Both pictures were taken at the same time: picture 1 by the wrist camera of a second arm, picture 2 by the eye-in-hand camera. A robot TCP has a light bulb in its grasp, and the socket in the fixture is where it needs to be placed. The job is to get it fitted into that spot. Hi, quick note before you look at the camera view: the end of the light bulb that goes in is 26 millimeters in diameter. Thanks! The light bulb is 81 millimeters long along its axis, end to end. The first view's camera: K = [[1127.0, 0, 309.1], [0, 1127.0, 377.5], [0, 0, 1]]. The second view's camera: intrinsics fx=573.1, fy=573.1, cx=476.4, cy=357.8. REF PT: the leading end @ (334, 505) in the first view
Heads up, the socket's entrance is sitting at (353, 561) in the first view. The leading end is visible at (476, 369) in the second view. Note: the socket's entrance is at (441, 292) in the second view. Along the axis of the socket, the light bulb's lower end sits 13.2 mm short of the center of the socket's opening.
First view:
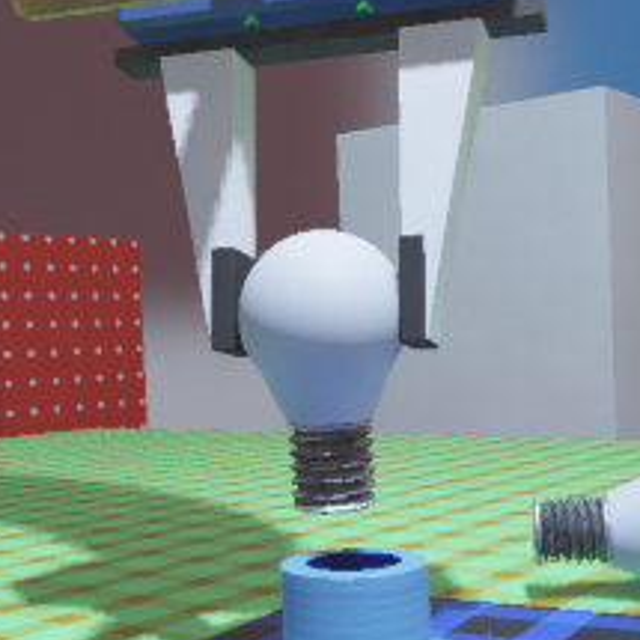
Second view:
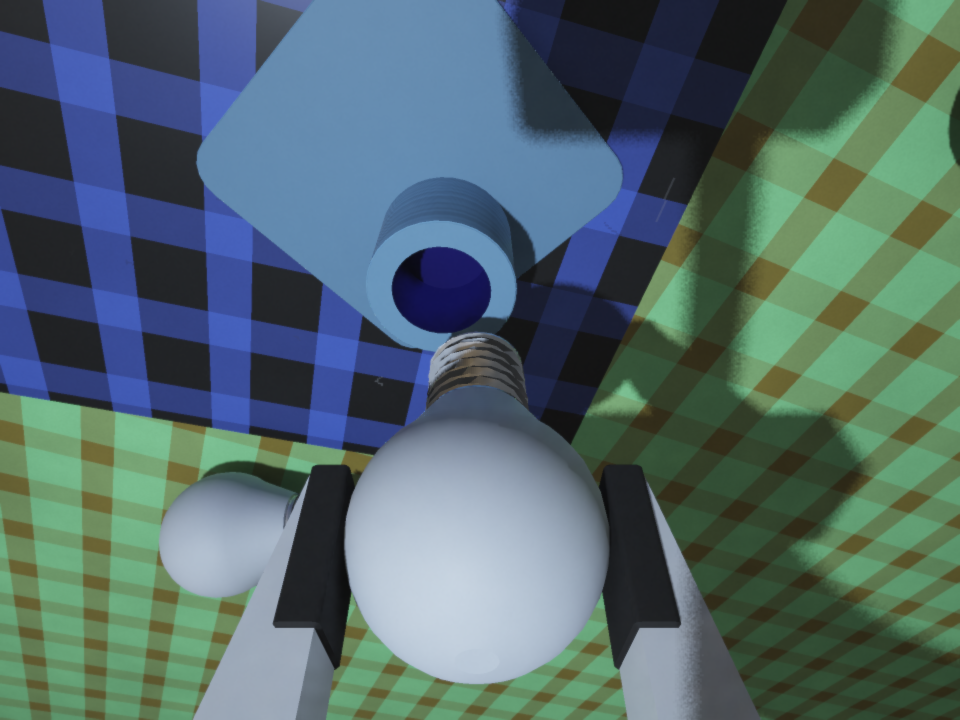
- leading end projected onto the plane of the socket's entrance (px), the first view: (336, 549)
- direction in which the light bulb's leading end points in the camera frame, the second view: [0.00, -0.54, 0.84]
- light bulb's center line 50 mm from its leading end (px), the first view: (324, 337)
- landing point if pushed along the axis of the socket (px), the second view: (476, 342)

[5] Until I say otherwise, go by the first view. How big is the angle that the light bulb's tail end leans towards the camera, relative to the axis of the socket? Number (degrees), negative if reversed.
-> 4

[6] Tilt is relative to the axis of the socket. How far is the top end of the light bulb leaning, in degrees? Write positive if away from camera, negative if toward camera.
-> -4°
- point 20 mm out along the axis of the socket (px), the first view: (350, 490)

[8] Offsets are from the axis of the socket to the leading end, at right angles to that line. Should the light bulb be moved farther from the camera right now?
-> No
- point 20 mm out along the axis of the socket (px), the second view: (437, 333)

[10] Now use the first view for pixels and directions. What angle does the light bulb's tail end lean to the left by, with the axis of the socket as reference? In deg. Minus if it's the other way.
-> 1

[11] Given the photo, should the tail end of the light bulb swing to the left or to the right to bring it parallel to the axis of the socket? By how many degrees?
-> right, 1°

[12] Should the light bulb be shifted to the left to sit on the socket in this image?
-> No

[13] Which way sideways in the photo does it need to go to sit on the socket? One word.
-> right

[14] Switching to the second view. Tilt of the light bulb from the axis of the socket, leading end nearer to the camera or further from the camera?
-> further

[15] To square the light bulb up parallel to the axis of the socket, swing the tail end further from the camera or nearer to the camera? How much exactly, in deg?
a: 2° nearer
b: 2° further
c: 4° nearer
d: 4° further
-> d
